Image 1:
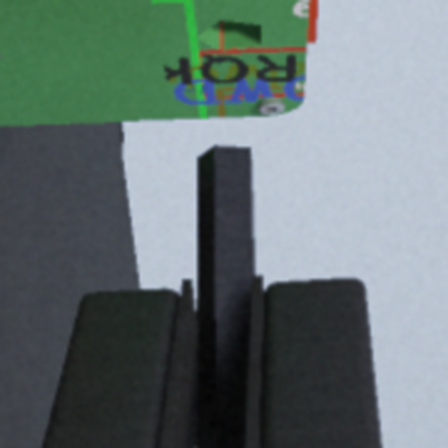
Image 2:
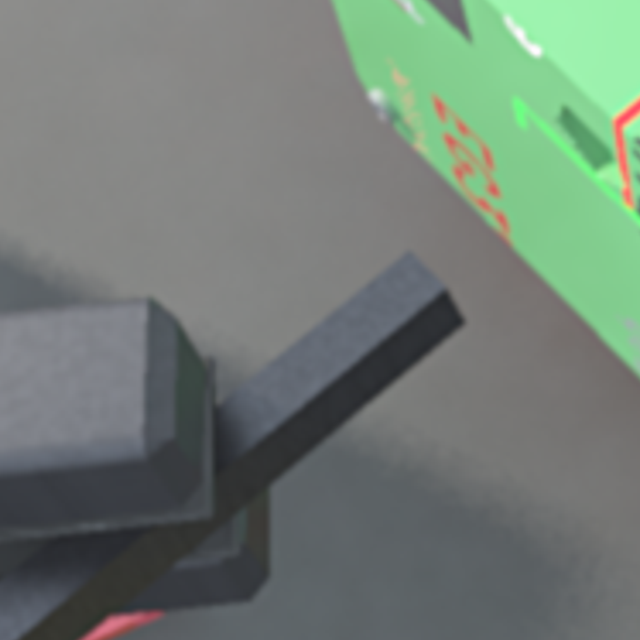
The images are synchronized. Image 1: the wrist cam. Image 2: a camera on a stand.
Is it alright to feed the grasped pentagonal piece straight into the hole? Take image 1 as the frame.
Not yet. Turn the grasped pentagonal piece 3 deg clockwise, as seen from its back end. Move the grasped pentagonal piece 1 mm right. Then push it straight in.
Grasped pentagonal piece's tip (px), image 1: [227, 155]
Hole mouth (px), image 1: [232, 36]
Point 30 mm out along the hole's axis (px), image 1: [236, 236]
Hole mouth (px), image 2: [590, 148]
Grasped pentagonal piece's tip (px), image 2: [435, 286]
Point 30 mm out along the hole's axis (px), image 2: [325, 364]
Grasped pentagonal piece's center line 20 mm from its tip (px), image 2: [252, 435]
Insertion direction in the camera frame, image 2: [0.73, -0.61, 0.29]
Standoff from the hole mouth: 18 mm
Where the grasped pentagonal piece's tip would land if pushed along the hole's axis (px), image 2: [594, 156]
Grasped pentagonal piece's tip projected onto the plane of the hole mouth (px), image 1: [225, 37]
